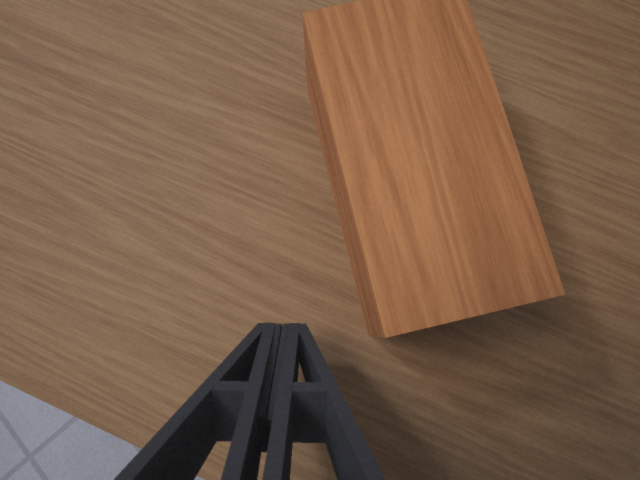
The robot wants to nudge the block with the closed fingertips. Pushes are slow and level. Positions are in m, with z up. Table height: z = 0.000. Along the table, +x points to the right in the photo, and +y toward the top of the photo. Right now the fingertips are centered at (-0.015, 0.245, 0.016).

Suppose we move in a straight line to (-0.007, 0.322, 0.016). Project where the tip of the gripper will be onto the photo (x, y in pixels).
(317, 54)

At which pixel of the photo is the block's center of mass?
(410, 172)

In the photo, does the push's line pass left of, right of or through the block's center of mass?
Left of it

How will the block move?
It slides, and turns clockwise by about 10° (seen from above).
